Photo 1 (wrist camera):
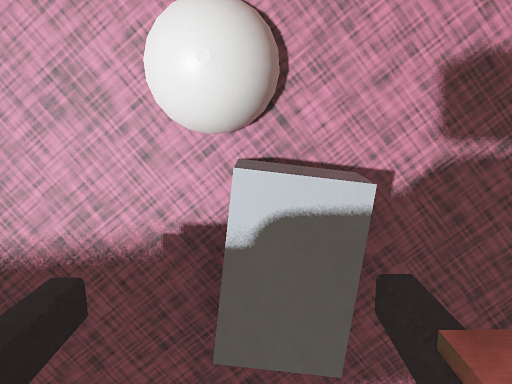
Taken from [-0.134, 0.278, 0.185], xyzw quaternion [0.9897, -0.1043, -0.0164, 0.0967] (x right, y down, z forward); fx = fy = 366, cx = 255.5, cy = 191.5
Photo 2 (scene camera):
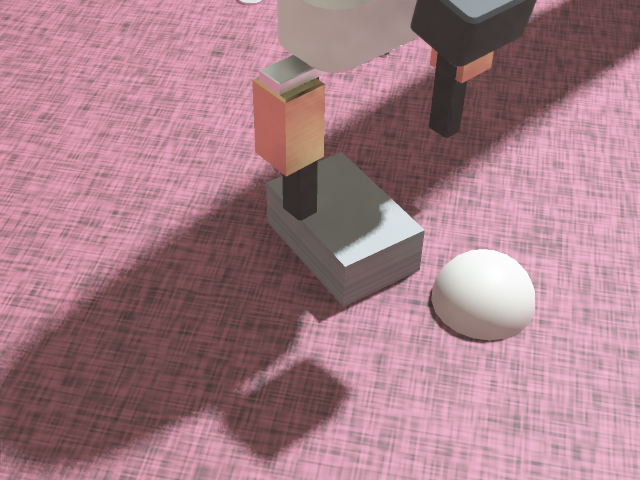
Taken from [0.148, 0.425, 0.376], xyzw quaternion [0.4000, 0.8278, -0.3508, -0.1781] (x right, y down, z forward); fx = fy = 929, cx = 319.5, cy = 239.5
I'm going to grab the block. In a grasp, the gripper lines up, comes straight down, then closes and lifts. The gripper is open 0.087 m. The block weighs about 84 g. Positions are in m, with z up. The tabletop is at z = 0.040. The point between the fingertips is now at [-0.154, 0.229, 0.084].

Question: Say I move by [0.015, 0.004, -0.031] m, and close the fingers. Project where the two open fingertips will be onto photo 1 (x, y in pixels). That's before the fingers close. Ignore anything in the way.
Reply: [157, 242] and [387, 239]

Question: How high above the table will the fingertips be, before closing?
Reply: 0.013 m

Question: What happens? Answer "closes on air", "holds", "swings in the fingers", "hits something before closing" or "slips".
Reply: holds
